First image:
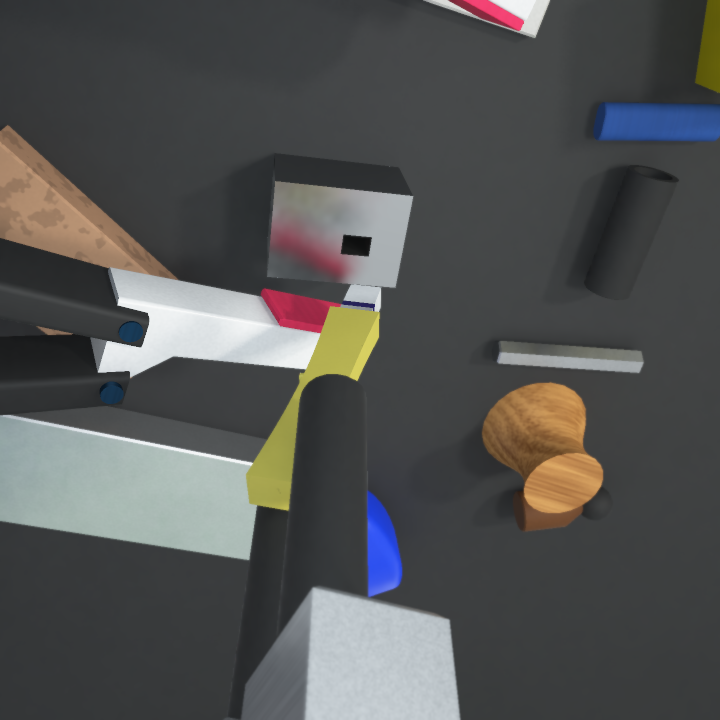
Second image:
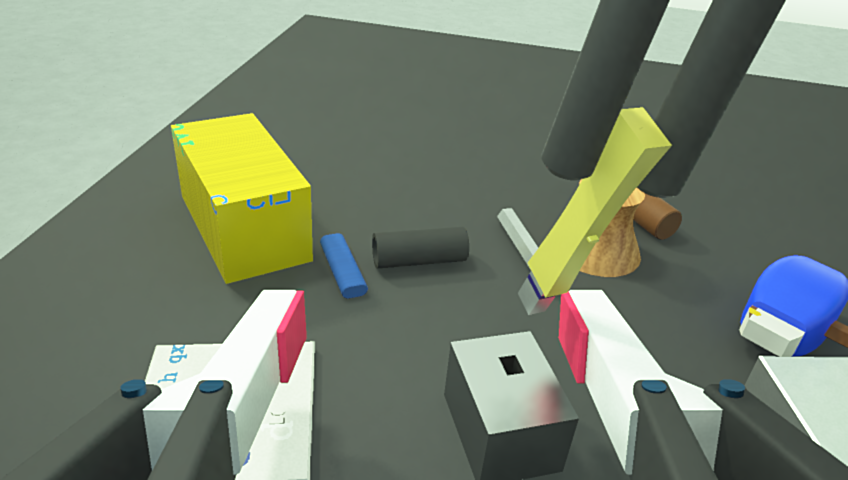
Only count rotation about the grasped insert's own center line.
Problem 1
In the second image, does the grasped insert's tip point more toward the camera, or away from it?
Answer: away
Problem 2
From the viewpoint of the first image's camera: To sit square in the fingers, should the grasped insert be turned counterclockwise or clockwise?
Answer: clockwise
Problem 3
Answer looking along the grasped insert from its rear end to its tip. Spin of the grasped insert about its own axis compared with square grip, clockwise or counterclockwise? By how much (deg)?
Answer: counterclockwise, 24°
